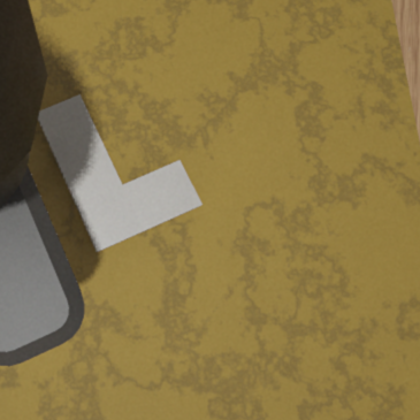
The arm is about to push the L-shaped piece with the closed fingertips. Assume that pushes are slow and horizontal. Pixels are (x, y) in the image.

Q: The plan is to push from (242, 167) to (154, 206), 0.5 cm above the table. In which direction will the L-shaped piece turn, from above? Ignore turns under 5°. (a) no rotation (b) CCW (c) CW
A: c
